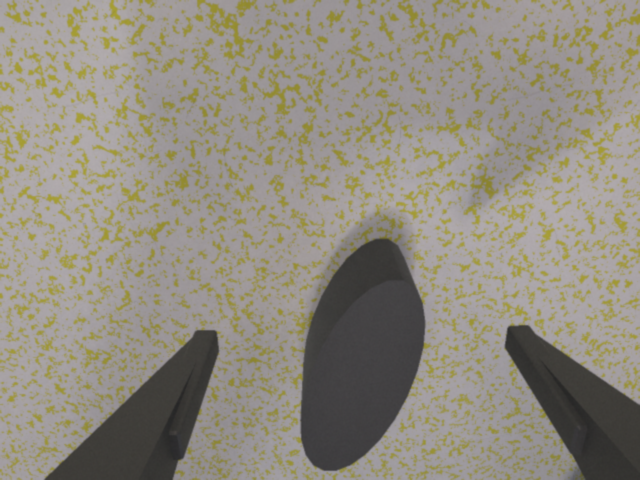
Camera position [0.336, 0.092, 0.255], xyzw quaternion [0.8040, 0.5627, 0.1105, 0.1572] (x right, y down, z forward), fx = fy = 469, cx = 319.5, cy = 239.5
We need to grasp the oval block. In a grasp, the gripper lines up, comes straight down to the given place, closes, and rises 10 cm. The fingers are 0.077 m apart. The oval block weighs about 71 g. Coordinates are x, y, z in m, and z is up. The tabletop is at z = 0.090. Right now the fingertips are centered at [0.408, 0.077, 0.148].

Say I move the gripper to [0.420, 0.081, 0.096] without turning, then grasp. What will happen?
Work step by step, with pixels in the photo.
Open fingertips: [268, 283] and [471, 280]
Their height above the table: 0.006 m
Way in: clear.
The fingers overlap it by 0.029 m from their tips.
Width at the pads: 0.030 m
Once gripped, the pads press on it about 15° from head-on.
Weight: about 71 g
Center of mass: [356, 354], 0.025 m horizontally from the middle of where it's gripped
The pads can hold that.
Answer: It's held firmly, and lifts cleanly.
